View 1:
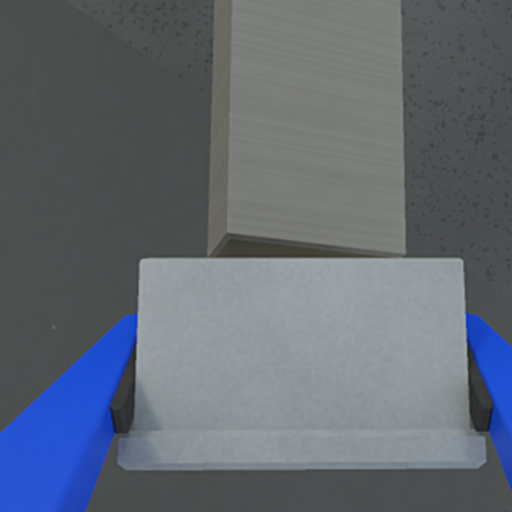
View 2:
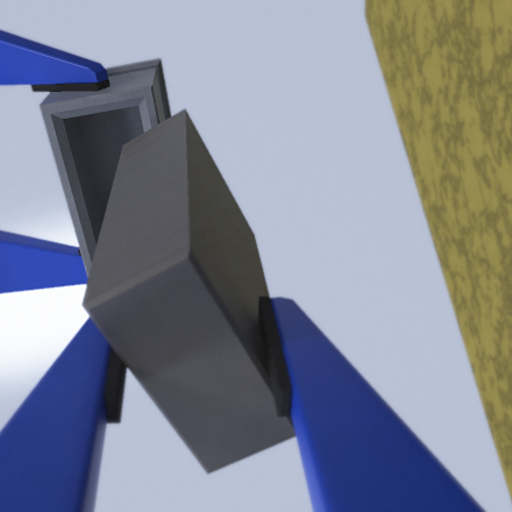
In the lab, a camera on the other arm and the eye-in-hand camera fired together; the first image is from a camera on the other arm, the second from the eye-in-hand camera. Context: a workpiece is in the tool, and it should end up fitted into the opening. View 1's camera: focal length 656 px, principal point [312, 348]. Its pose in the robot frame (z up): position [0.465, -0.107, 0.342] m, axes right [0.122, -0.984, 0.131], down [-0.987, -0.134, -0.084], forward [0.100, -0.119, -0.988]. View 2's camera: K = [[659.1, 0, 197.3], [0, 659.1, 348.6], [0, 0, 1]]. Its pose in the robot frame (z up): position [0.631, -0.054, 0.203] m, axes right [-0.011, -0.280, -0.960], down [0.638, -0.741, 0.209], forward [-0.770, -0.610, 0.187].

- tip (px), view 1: [305, 260]
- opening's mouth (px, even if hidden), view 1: [302, 281]
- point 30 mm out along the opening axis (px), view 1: [301, 99]
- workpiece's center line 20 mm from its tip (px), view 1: [305, 156]
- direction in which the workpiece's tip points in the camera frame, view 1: [0.00, 0.99, -0.15]
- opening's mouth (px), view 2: [117, 188]
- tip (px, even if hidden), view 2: [191, 190]
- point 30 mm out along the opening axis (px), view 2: [104, 237]
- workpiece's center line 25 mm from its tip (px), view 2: [193, 233]
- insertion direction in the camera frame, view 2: [-0.02, -0.53, 0.85]
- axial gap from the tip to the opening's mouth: 8.7 mm
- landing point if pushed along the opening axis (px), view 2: [191, 178]
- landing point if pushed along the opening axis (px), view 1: [305, 306]

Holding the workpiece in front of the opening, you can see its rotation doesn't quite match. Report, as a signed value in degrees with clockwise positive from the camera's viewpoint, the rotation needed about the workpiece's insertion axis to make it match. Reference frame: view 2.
+20 degrees

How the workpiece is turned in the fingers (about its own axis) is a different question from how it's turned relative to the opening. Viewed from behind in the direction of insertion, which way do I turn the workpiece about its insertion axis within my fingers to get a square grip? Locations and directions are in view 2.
Clockwise

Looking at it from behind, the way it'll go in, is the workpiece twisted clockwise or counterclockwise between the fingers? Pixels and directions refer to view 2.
counterclockwise

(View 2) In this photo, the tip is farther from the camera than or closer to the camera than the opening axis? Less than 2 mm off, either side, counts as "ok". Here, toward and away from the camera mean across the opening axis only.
closer

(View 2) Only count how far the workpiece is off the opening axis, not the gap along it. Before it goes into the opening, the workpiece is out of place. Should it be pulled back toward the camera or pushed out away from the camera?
Pushed out

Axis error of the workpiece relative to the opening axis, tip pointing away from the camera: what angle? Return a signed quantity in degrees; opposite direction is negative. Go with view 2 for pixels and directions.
0

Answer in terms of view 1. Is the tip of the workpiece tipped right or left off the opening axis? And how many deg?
0°

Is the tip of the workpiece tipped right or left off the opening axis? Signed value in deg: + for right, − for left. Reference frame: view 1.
0

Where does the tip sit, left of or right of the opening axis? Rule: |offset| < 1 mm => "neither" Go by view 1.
neither

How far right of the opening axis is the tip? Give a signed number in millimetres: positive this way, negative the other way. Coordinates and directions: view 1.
+0.5

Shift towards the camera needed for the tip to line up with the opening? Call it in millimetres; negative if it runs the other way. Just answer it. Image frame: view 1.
+17.8

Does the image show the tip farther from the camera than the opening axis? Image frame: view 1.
yes
